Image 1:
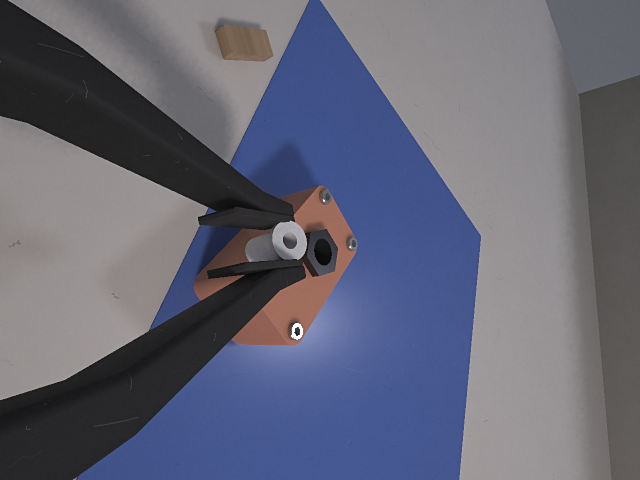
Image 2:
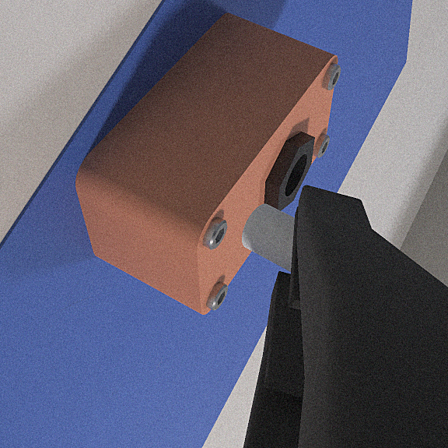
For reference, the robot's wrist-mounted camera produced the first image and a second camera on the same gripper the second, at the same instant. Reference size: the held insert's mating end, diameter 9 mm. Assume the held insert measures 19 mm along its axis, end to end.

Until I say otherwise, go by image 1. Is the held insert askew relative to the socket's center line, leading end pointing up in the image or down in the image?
Down
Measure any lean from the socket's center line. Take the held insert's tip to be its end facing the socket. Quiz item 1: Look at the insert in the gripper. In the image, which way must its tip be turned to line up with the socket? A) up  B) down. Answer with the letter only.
A
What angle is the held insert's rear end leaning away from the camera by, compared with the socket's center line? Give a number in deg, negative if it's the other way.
-11
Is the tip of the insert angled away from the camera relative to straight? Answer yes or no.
yes
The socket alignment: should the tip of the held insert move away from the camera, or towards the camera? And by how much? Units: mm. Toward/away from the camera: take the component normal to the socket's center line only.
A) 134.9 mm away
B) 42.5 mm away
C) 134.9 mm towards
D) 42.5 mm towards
B
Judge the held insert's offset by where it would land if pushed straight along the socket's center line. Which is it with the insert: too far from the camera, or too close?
Too close to the camera, 42.5 mm.
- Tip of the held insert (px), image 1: (257, 251)
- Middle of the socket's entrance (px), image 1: (323, 252)
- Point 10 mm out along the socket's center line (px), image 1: (342, 248)
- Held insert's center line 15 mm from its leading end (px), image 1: (283, 243)
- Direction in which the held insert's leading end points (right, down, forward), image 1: [-0.62, 0.19, 0.76]
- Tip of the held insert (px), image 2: (256, 225)
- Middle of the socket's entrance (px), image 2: (296, 175)
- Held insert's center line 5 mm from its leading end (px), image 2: (278, 237)
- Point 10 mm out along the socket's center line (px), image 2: (332, 192)
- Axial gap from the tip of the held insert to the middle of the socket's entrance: 7.5 mm
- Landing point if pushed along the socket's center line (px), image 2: (222, 209)
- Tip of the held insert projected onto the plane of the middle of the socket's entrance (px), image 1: (242, 254)
